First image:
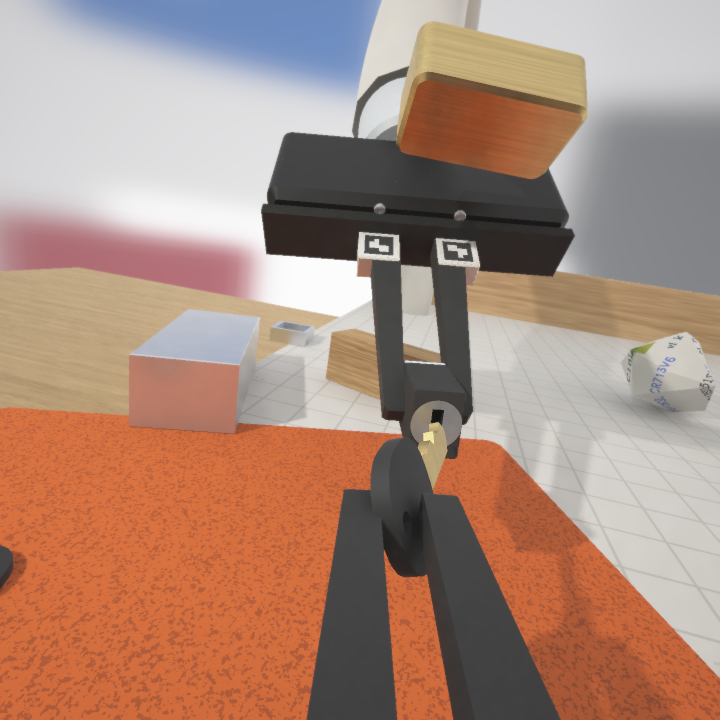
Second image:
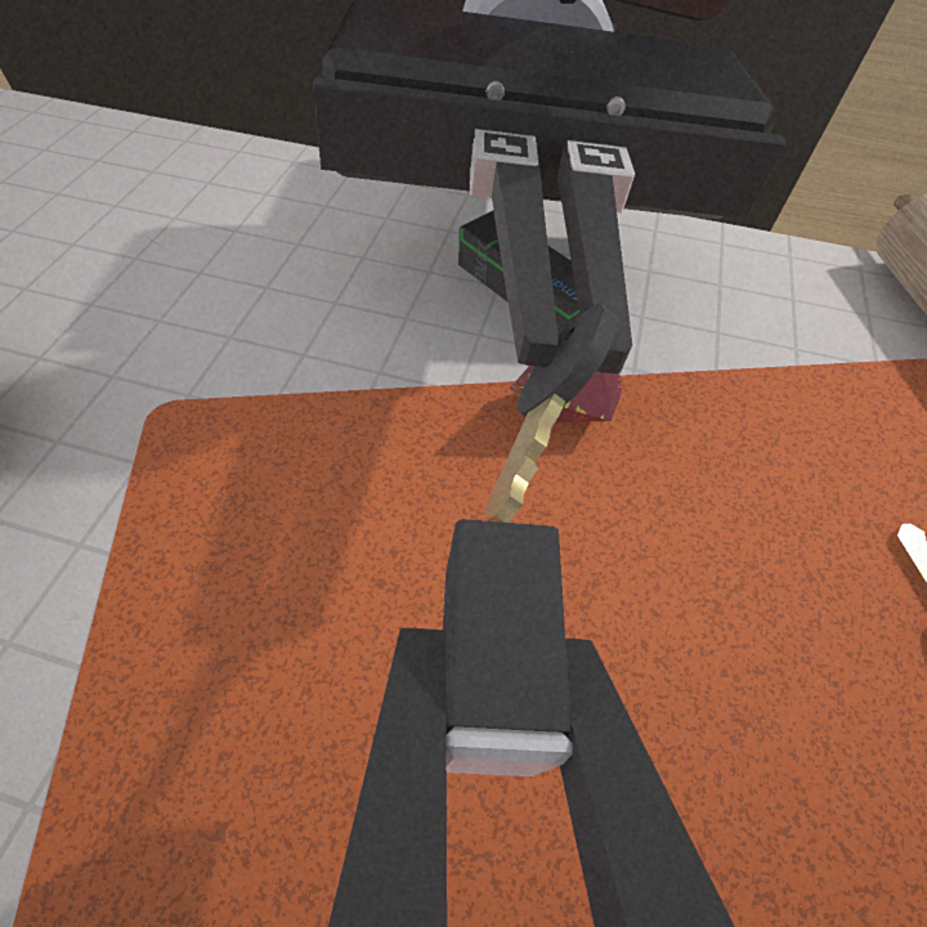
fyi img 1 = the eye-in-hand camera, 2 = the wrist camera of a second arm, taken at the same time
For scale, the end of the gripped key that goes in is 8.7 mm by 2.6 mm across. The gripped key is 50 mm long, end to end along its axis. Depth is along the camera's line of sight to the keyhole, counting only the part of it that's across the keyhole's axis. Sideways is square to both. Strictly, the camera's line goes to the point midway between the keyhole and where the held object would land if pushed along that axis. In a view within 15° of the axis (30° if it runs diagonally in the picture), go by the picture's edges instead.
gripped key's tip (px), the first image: [439, 432]
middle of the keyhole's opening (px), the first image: [436, 424]
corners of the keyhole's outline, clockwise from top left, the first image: [432, 409], [444, 409], [440, 440], [428, 439]
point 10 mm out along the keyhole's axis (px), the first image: [443, 440]
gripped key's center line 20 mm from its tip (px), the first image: [425, 464]
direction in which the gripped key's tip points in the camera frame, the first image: [0.33, -0.21, 0.92]
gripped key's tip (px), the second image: [497, 522]
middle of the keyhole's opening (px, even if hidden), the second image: [497, 551]
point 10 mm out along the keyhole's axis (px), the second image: [497, 496]
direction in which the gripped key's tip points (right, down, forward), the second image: [-0.38, 0.76, -0.52]
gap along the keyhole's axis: 5.2 mm
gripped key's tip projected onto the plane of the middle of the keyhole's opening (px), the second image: [497, 551]
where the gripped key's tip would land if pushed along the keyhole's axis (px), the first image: [436, 424]
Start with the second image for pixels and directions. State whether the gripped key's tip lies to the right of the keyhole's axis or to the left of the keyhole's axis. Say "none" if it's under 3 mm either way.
none
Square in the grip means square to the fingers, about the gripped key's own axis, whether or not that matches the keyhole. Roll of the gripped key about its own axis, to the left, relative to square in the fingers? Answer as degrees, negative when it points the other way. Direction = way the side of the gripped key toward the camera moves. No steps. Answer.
-23.8
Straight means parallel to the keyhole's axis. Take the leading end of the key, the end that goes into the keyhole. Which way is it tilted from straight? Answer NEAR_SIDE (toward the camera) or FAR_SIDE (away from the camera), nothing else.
NEAR_SIDE
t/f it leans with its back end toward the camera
false
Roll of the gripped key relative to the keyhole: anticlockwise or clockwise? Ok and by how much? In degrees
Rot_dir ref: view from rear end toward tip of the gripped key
23.9 degrees anticlockwise
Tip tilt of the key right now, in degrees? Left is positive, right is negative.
+20.3°
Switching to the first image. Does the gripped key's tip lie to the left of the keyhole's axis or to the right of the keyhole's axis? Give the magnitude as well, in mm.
0.0 mm
